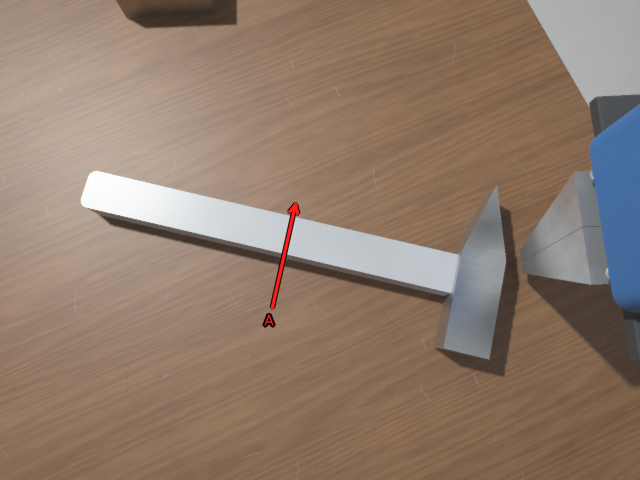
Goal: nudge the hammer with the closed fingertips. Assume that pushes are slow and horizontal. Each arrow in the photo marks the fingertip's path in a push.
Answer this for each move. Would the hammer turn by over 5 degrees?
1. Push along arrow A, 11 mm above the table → Yes.
